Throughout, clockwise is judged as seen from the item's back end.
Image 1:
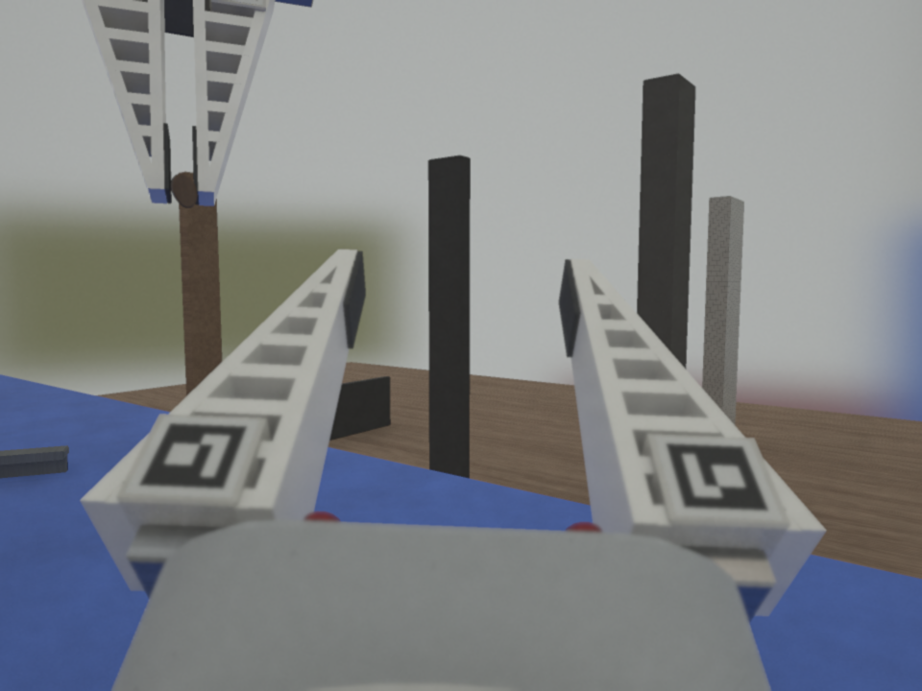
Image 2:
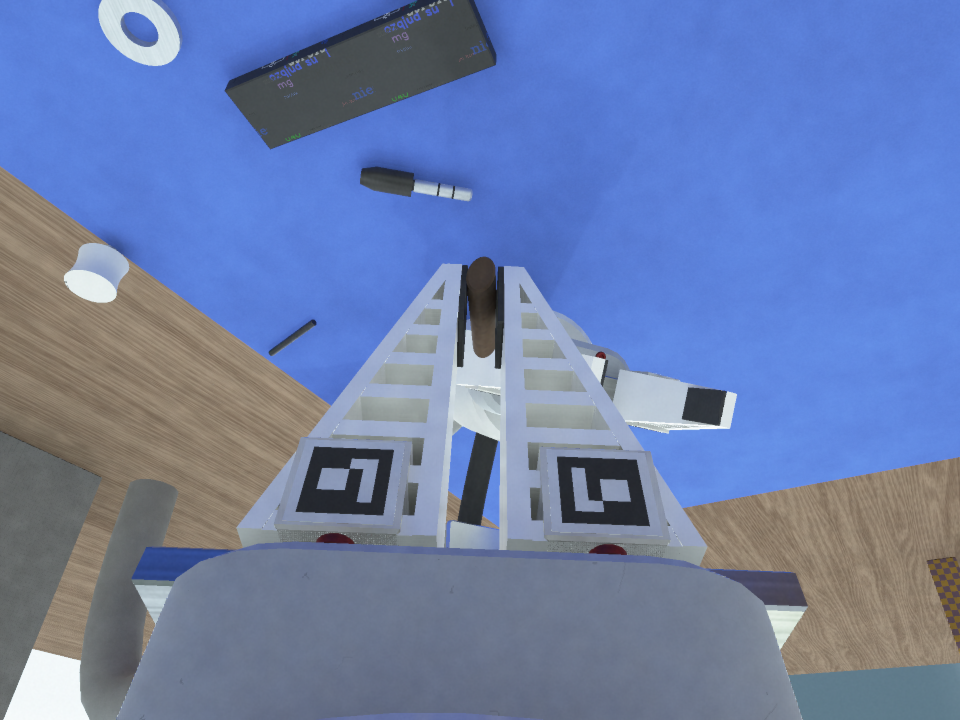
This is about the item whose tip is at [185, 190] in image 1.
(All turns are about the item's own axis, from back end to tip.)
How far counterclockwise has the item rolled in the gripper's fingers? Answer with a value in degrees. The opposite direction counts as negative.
-11.1

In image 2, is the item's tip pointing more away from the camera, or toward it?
Away
